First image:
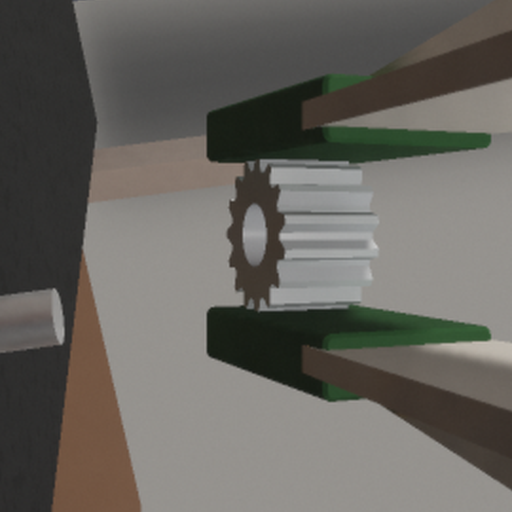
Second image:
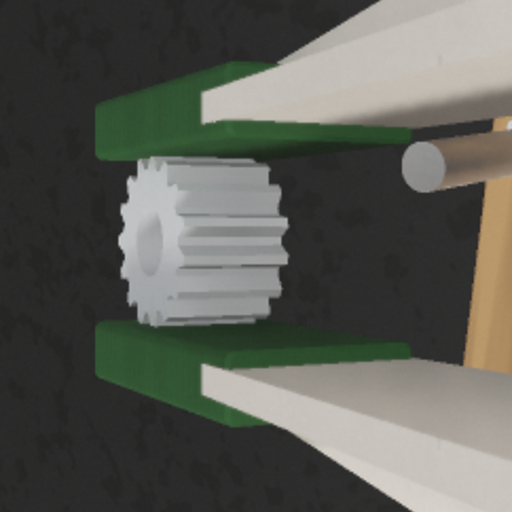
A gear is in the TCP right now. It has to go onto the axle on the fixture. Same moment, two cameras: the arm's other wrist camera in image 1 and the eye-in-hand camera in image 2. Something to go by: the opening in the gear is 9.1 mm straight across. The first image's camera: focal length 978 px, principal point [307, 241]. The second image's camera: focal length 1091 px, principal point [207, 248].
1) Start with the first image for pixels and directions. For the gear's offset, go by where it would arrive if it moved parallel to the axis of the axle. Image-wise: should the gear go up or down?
Down

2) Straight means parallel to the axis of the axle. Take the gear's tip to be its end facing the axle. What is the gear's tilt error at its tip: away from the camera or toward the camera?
The tip is off by 20.7° toward the camera.

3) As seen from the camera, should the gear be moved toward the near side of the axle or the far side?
near

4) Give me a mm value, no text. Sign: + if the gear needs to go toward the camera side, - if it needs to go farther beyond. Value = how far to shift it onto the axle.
10.2
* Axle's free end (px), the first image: [58, 316]
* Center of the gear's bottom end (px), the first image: [254, 235]
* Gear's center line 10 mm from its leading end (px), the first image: [316, 234]
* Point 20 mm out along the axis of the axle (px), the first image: [208, 295]
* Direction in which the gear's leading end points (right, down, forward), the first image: [-0.91, 0.01, -0.42]
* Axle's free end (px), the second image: [423, 167]
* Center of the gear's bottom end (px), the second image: [247, 240]
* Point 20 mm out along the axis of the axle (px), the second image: [338, 181]
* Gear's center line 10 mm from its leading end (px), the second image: [180, 241]
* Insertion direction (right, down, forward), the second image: [0.70, -0.14, 0.70]
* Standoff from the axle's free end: 27.4 mm
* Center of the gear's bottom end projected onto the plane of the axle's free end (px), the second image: [368, 215]
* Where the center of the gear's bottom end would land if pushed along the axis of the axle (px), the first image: [63, 260]

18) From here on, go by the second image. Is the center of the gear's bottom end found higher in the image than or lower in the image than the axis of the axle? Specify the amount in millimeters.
5.6 mm lower

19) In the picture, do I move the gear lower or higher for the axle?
Move it higher in the picture.

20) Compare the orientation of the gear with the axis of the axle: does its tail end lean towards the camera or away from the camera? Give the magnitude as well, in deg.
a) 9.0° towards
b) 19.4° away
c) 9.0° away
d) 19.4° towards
b

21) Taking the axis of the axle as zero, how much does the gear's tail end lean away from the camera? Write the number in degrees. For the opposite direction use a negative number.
19.4
